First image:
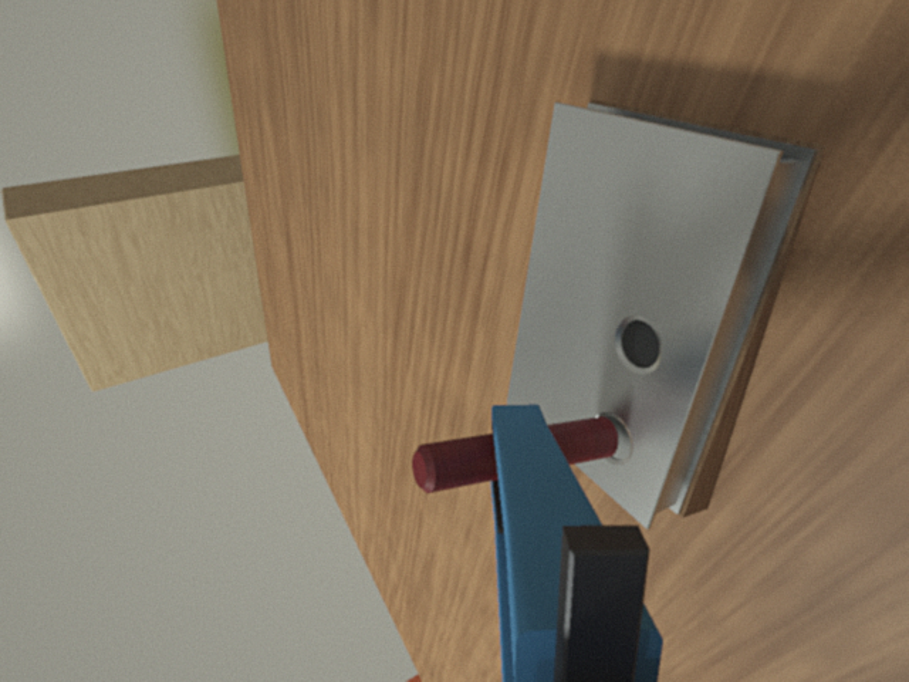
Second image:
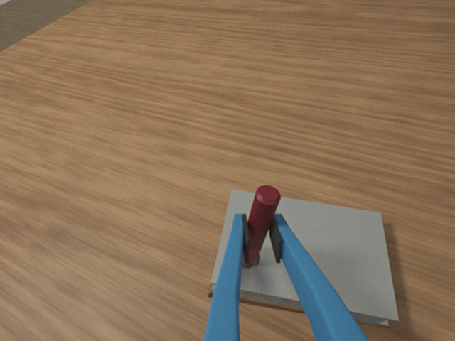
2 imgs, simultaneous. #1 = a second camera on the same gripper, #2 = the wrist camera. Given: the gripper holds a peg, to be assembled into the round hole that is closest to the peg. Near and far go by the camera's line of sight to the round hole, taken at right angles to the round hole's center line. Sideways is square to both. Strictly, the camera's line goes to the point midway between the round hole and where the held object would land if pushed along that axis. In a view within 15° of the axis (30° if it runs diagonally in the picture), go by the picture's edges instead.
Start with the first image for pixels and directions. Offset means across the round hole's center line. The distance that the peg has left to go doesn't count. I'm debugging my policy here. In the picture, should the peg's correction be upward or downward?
Downward

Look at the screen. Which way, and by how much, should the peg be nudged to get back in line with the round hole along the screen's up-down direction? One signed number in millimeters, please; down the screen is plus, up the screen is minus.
+1.3 mm

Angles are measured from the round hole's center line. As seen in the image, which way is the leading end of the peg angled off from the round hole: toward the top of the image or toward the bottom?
bottom

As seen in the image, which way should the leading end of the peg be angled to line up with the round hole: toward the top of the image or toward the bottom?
top
